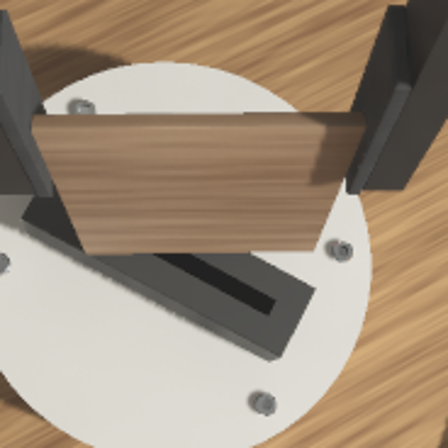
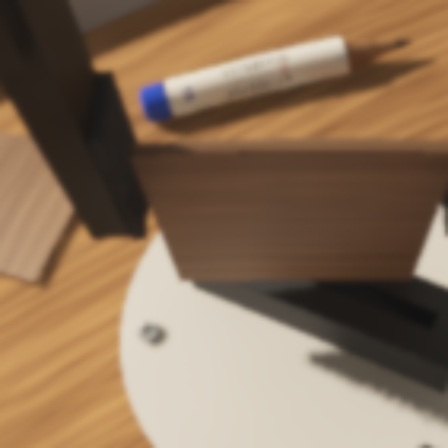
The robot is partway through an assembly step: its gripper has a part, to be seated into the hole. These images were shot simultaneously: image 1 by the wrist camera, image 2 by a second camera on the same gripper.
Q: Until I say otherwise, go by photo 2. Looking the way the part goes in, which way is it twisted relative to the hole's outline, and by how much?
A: Counterclockwise, 28°
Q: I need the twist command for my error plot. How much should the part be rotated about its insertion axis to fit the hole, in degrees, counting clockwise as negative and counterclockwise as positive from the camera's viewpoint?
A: -28°
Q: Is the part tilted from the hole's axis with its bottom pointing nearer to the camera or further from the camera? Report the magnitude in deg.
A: Further, 9°
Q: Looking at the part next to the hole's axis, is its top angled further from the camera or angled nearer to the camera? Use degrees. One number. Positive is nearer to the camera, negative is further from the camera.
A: +9
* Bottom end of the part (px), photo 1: x=199, y=247
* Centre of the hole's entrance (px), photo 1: x=171, y=254
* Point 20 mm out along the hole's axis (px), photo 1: x=179, y=231
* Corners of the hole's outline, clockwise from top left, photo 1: x=72, y=190, x=276, y=300, x=268, y=316, x=63, y=206
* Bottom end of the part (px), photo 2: x=296, y=274
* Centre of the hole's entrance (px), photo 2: x=325, y=277
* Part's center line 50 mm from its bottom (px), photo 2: x=294, y=152
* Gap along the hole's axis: 0.0032 m
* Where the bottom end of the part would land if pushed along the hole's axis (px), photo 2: x=298, y=282
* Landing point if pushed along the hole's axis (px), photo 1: x=198, y=251
